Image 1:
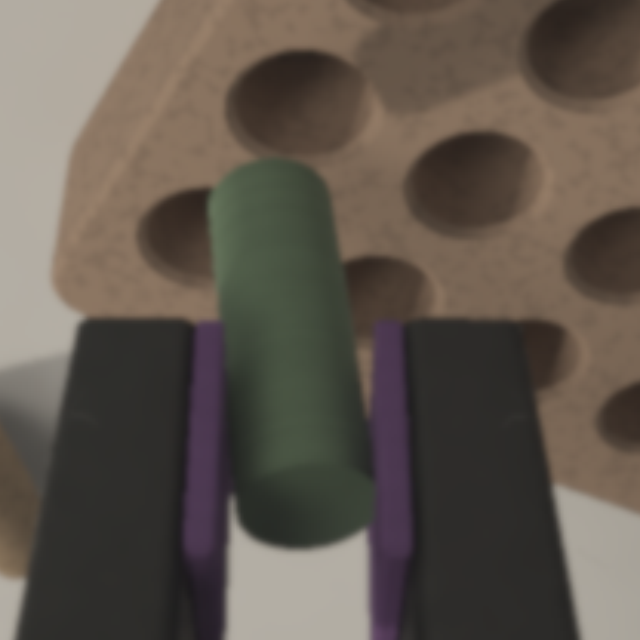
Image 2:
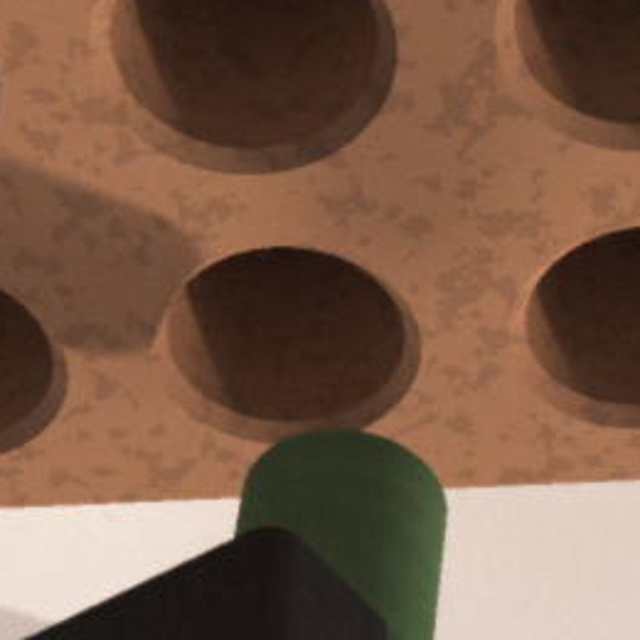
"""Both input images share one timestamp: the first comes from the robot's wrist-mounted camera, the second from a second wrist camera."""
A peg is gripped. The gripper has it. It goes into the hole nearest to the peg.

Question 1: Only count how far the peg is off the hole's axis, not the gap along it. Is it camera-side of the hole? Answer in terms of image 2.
No.
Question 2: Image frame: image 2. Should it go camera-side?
Yes.
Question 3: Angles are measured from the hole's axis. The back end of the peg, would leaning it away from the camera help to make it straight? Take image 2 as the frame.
Yes
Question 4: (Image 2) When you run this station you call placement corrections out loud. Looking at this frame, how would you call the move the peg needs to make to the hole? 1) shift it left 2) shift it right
1
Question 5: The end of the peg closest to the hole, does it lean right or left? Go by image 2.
It leans right.
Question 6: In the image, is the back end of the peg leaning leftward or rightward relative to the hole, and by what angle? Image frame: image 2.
Leftward, 4.5°
